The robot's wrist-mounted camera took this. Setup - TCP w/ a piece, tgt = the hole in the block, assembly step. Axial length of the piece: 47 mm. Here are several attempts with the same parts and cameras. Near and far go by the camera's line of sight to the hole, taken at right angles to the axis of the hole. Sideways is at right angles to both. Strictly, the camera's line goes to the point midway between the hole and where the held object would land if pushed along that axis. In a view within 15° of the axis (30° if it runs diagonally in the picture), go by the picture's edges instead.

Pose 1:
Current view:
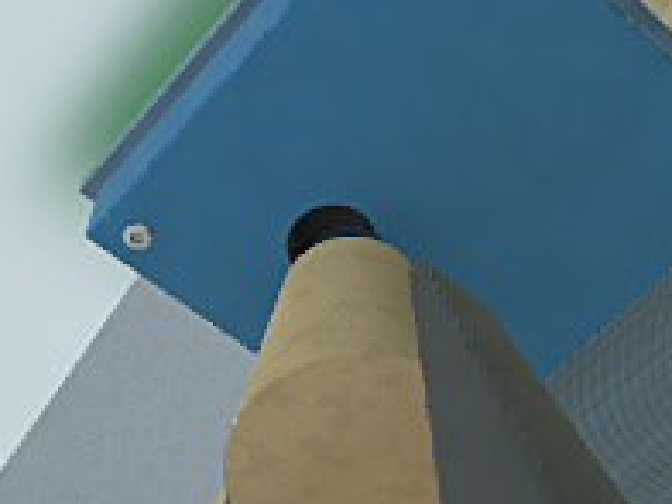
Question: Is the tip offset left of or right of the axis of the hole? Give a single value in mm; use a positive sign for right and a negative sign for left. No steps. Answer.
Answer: 2
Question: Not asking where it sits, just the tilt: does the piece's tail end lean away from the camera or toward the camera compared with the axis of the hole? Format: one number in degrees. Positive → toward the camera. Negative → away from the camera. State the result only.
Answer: 2
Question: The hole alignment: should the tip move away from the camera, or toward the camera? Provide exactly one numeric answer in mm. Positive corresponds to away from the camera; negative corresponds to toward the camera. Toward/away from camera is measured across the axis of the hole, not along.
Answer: 0
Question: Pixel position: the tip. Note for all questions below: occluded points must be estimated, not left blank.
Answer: [348, 262]
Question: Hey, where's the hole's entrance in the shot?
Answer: [332, 244]
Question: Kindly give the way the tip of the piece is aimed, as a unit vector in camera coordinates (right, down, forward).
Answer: [-0.01, -0.45, 0.89]

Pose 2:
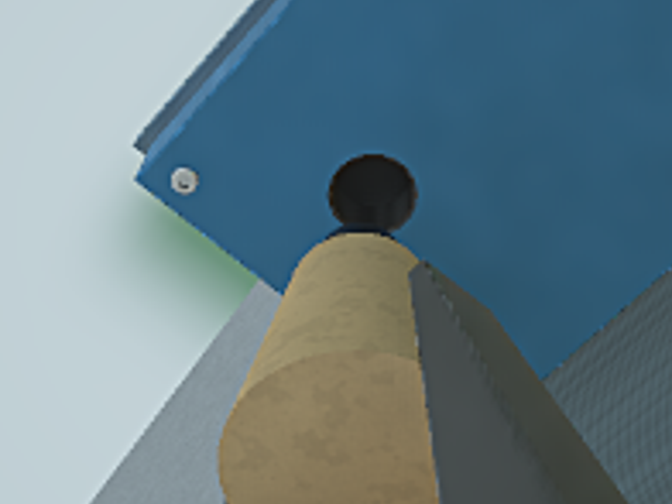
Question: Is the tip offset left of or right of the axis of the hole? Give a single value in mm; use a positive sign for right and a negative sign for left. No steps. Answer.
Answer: -2
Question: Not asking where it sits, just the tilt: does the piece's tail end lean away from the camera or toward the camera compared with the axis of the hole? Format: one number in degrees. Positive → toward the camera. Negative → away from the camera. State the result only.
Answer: -2
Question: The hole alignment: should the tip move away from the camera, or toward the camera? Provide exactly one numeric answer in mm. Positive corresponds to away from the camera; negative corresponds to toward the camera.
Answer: -5
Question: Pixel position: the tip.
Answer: [360, 258]
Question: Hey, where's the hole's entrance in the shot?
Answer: [372, 195]
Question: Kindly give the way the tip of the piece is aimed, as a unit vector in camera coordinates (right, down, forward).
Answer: [0.04, -0.45, 0.89]

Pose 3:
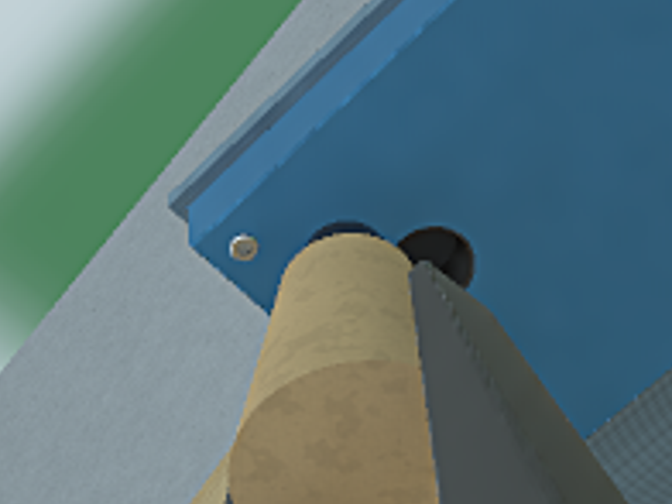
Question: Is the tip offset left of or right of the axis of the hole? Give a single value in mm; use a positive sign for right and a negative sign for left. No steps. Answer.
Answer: -11
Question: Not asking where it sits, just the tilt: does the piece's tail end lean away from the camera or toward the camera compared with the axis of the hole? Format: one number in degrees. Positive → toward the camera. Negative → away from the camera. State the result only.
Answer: -3
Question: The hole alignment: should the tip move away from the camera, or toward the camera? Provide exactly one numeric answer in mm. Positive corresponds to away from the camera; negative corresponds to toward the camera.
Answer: 9
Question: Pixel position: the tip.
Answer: [345, 256]
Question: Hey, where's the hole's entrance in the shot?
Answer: [431, 267]
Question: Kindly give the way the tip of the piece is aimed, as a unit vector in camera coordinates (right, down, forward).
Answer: [-0.03, -0.48, 0.88]

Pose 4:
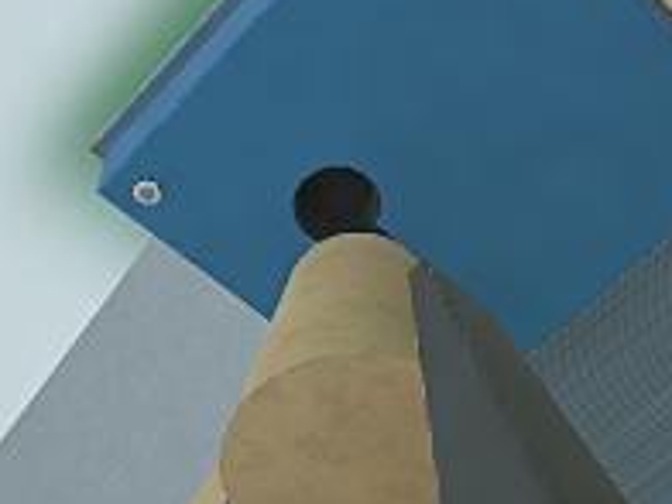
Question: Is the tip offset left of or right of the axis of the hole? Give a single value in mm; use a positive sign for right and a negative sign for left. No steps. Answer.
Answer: 2
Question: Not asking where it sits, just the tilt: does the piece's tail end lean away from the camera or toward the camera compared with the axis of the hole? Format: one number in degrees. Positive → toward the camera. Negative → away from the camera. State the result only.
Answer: 1
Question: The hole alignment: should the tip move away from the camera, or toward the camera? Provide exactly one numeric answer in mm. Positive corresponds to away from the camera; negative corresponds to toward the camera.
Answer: -3
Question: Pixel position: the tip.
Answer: [357, 257]
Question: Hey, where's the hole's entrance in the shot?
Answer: [336, 206]
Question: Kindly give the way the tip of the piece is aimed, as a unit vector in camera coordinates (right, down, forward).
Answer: [0.03, -0.46, 0.89]

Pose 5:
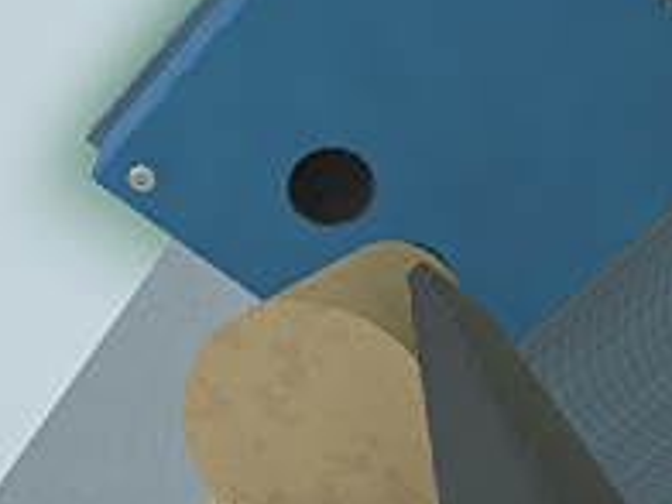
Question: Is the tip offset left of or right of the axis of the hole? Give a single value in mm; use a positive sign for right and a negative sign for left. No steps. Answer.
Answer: 10
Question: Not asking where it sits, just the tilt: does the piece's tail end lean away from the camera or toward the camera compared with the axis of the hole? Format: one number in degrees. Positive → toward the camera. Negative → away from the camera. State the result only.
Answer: 12
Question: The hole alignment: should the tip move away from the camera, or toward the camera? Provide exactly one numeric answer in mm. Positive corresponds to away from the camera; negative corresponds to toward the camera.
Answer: -9
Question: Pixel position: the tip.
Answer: [413, 281]
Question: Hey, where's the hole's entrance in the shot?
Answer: [331, 187]
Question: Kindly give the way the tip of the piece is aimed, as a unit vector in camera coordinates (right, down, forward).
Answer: [0.30, -0.30, 0.91]

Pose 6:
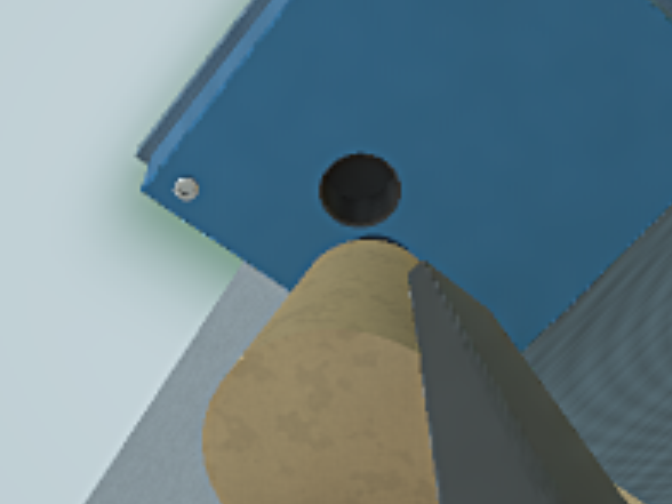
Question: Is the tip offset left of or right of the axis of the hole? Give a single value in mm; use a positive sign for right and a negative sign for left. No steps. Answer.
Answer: 1
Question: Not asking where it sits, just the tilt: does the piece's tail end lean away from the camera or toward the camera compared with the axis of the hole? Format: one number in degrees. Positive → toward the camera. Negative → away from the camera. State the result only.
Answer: 5
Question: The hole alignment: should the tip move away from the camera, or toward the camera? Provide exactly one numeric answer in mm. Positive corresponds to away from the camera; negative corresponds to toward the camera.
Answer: -1
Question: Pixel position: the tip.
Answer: [375, 272]
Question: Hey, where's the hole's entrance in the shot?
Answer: [360, 191]
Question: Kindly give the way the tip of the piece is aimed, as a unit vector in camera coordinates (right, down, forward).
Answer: [0.12, -0.38, 0.92]

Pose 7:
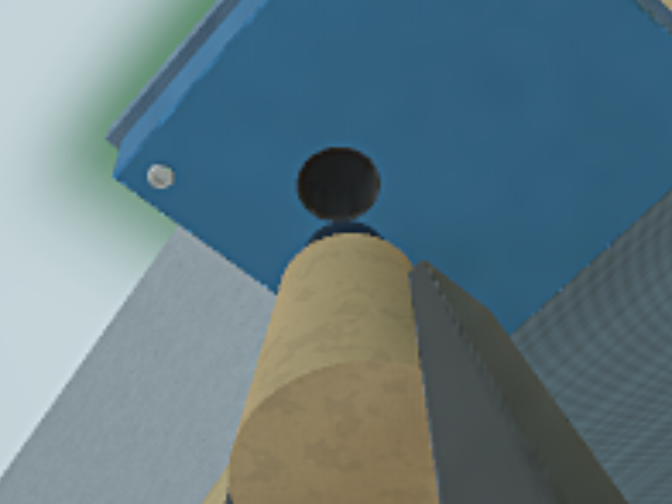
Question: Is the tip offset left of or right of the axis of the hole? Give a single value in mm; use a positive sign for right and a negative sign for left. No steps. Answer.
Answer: 0
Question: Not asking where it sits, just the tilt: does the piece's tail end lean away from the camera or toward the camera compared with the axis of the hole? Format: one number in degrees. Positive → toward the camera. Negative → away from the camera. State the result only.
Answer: 0
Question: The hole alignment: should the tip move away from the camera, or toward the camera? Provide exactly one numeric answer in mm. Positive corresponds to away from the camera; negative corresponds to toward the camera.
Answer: 0
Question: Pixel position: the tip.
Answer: [345, 256]
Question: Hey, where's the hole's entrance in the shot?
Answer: [338, 185]
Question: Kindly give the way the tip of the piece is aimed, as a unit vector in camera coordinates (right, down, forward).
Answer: [-0.03, -0.48, 0.88]

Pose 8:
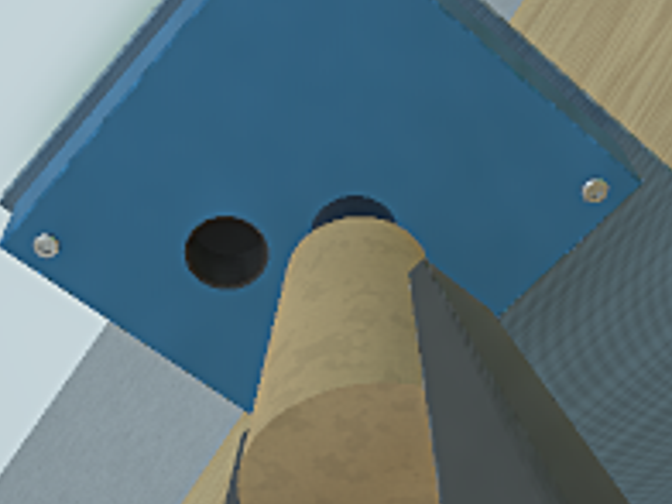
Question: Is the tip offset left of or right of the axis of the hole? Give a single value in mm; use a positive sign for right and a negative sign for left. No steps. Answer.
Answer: 19
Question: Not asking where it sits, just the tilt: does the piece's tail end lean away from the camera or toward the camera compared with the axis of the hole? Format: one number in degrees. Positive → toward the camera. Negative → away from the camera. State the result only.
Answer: -7
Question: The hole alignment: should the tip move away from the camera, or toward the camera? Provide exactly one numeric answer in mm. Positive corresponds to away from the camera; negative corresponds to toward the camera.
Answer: 13
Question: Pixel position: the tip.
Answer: [353, 229]
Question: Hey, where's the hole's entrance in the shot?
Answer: [226, 253]
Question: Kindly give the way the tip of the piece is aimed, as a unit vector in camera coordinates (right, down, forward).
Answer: [-0.03, -0.58, 0.82]
